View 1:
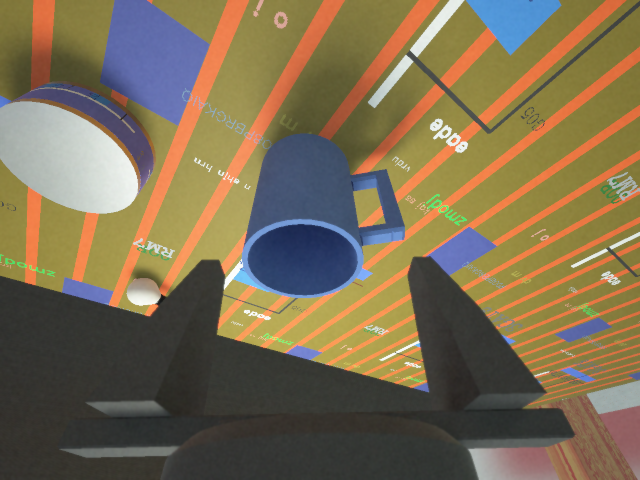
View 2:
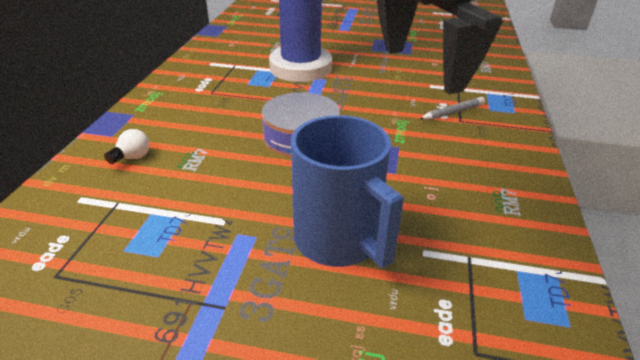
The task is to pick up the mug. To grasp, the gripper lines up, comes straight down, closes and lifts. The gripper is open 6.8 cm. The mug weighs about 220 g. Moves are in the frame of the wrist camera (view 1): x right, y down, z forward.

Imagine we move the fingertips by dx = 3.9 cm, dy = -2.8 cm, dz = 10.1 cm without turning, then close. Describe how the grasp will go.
It's held firmly, and lifts cleanly.

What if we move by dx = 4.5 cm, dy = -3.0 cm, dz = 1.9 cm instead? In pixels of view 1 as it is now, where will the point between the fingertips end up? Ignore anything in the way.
(423, 192)

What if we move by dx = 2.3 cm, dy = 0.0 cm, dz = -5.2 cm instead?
(437, 291)

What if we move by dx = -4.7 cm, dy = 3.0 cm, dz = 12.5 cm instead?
(258, 290)

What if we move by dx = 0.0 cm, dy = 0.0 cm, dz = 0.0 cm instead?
(315, 266)

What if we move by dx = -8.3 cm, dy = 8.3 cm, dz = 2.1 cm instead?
(126, 453)

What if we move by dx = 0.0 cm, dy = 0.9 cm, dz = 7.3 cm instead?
(318, 270)

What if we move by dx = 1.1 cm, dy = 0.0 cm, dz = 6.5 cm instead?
(337, 256)
